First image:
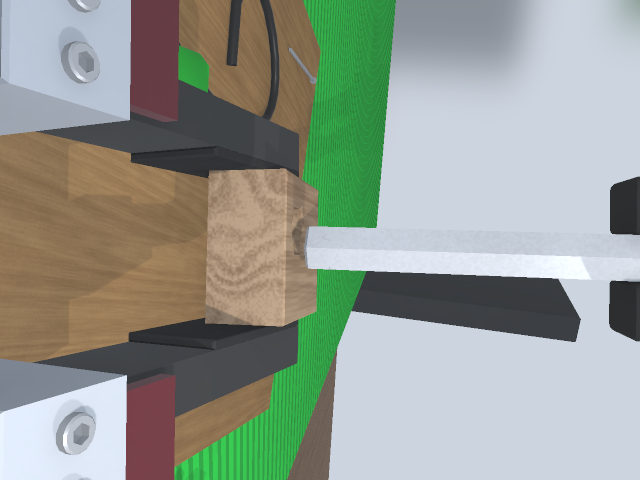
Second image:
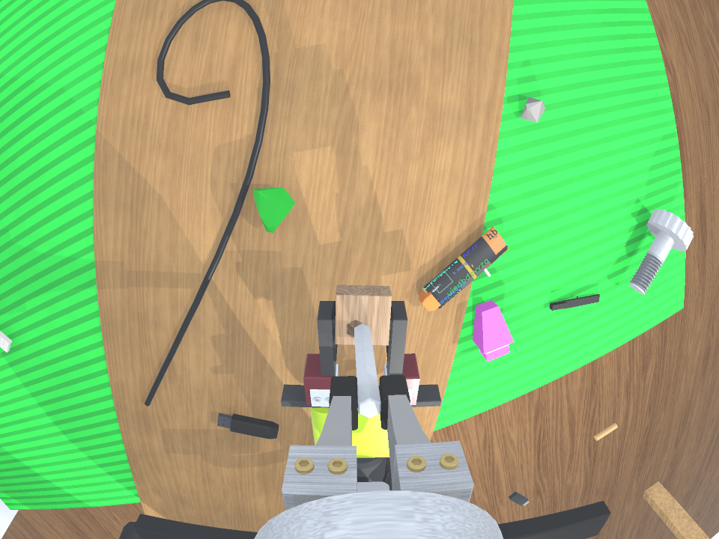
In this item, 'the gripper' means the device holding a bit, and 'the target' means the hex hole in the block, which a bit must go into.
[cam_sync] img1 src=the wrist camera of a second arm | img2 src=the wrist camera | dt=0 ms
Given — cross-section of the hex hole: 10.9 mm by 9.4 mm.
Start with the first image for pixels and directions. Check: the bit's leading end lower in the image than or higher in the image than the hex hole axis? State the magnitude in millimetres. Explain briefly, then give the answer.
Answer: Tip at (308, 247), hex hole at (298, 229)
Gap along the axis ≈ 2.2 mm
Pushed straight in, it lands at (298, 247)
Its miss has a component of 17.2 px down in the image
Scale that way ≈ 4.77 px/mm
Offset = 17.2 / 4.77 = 3.6 mm
So: 3.6 mm lower

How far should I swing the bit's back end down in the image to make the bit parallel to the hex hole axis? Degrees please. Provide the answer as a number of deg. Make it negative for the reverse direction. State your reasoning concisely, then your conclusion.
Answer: Tip at (308, 247)
50 mm back along its center line: (562, 255)
If it were straight, that would be at (564, 250)
The difference has a component of 5.7 px down in the image
At about 5.22 px/mm, that's 5.7 / 5.22 = 1.1 mm
Its back end leans asin(1.1 / 50) = 1° that way, so its tip points up in the image
So: -1

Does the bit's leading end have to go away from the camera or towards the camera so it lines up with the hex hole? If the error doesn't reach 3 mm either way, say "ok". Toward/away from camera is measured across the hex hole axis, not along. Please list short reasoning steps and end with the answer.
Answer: The first image: tip at (308, 247), hex hole at (298, 229)
The second image: tip at (362, 331), hex hole at (355, 329)
Let g be the gap along the axis, d the offset away from the first image's camera, and s the offset downward in the first image
s ≈ 3.6 mm
In the first image it looks 2.0 mm out along the axis: 0.97 g + 0.24 d = 2.0
In the second image it looks 1.1 mm out along the axis: 0.44 g - 0.9 d - 0.01 s = 1.1
Solving: g = 2.1 mm, d = -0.2 mm
So: ok

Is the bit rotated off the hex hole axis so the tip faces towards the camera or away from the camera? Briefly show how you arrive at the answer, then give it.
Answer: Tip at (308, 247)
50 mm back along its center line: (562, 255)
If it were straight, that would be at (564, 250)
The difference has a component of 2.3 px away from the camera
At about 1.31 px/mm, that's 2.3 / 1.31 = 1.8 mm
Its back end leans asin(1.8 / 50) = 2° that way, so its tip points towards the camera
So: Towards
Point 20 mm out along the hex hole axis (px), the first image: (394, 230)
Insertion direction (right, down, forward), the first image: [-0.98, -0.01, 0.20]
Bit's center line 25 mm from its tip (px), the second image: (364, 352)
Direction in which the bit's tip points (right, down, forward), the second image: [-0.03, -0.27, 0.96]
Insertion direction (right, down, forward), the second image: [-0.01, -0.30, 0.95]
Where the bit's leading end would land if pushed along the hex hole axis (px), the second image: (362, 329)
